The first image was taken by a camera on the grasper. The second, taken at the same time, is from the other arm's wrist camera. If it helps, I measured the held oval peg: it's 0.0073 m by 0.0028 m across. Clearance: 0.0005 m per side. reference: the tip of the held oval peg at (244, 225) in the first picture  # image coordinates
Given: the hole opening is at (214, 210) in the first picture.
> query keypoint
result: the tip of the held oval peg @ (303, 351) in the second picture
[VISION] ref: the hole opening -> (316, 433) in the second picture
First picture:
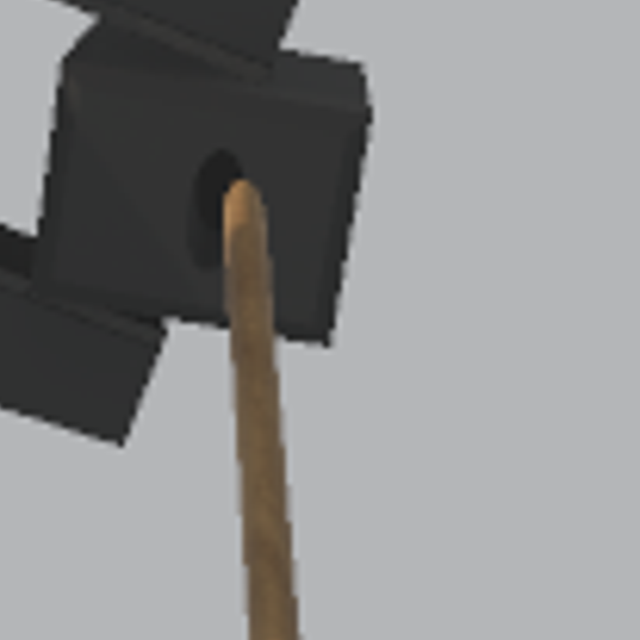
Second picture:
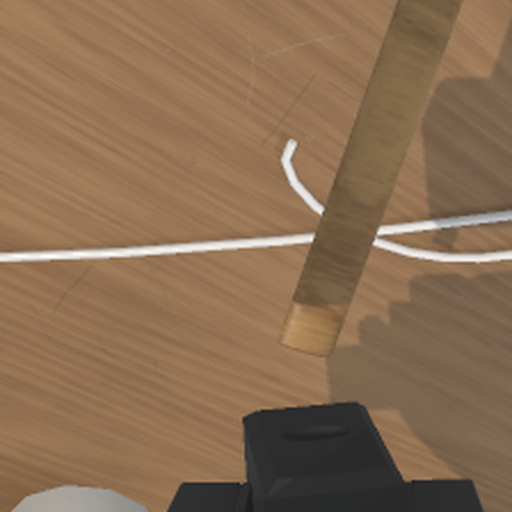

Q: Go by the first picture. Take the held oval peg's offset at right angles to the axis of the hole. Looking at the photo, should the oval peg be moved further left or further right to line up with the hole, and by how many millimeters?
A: Further left, 2 mm
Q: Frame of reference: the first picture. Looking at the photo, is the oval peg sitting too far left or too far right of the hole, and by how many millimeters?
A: Too far right, 2 mm
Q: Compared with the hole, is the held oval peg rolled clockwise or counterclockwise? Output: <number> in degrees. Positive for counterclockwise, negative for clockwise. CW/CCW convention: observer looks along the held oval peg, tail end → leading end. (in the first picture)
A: +13
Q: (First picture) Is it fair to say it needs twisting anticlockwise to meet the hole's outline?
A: No
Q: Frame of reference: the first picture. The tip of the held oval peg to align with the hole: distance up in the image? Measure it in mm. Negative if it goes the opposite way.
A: -1
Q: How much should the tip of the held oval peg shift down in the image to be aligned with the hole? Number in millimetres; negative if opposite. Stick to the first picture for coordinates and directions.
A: +1
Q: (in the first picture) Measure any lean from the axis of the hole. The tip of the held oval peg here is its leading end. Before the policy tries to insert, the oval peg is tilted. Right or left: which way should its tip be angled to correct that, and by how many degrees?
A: Right, 3 degrees
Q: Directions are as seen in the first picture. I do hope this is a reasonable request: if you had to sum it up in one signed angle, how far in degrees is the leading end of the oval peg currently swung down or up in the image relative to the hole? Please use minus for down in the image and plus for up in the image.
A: +24°
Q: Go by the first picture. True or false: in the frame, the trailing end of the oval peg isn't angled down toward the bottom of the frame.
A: False
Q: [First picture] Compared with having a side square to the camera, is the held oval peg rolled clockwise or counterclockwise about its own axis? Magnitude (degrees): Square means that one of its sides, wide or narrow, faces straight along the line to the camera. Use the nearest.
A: 0°
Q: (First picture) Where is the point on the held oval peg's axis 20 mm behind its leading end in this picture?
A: (257, 409)
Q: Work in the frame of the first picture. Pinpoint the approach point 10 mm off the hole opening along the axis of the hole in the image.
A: (210, 233)
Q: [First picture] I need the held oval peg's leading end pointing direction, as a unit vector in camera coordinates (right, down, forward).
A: [-0.04, -0.70, 0.71]
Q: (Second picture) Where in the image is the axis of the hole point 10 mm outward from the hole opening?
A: (314, 356)
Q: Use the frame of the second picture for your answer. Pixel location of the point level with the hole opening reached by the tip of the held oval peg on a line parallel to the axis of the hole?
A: (306, 426)
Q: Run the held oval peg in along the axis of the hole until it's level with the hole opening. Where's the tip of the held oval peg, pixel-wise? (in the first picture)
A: (247, 202)
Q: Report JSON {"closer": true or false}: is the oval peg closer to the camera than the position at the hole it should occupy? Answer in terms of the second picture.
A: {"closer": false}
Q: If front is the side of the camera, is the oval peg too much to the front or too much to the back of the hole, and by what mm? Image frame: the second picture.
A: Too much to the back, 2 mm.
